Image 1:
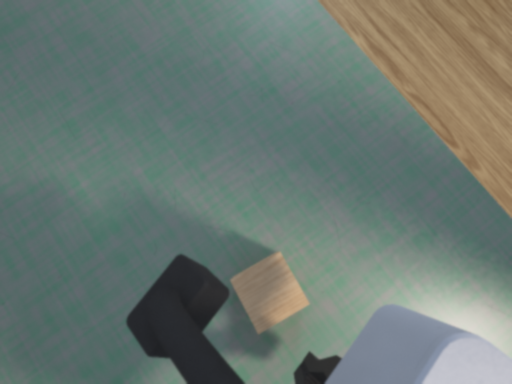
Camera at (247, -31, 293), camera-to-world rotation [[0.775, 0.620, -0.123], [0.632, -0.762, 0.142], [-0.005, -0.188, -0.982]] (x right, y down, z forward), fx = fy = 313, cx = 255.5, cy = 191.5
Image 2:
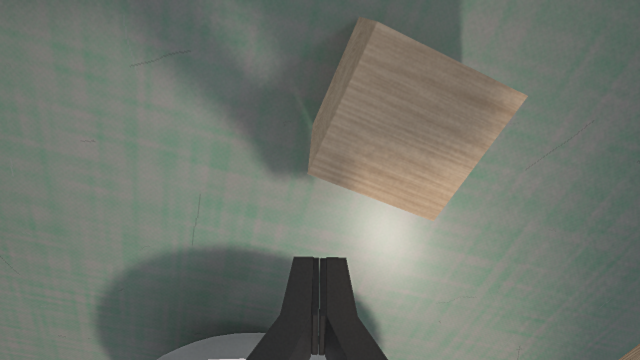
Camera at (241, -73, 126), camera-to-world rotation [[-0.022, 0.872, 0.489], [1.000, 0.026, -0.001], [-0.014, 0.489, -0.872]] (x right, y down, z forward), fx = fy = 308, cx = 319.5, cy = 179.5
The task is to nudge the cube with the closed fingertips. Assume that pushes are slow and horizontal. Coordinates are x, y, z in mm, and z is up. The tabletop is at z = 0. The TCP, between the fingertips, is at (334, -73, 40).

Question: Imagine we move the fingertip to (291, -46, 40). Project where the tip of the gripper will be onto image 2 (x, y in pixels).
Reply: (404, 185)

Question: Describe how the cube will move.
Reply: It slides, and turns counterclockwise by about 25° (seen from above).

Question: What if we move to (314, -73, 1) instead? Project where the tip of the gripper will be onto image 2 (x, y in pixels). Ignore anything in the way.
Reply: (321, 184)

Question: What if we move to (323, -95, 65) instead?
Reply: (246, 314)
